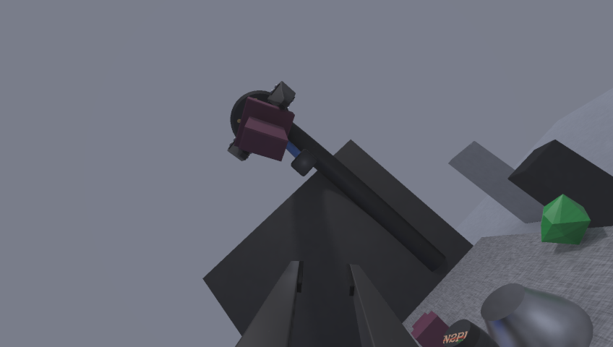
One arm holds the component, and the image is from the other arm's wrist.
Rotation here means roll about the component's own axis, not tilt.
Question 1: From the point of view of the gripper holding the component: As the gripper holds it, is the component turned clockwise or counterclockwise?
Clockwise
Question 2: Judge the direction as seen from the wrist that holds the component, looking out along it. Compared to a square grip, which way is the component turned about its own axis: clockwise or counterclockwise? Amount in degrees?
Clockwise, 21°
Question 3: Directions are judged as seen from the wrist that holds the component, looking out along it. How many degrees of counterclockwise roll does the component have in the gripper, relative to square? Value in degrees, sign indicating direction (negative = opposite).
-21
